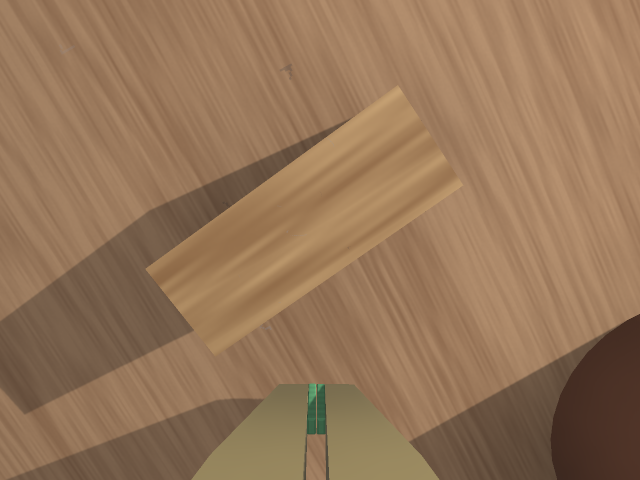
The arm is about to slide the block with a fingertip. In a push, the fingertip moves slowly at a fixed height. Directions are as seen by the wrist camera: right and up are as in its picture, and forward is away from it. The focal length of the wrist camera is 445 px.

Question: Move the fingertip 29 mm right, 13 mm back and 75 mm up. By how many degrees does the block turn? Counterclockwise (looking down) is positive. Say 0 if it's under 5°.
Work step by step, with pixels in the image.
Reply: The push goes from [316, 390] to [434, 101].
In the image, it goes mostly up.
The center of mass is at [304, 217].
The push's line passes right of the center of mass.
Pushing up, right of the center of mass, turns it counterclockwise.
Answer: 24
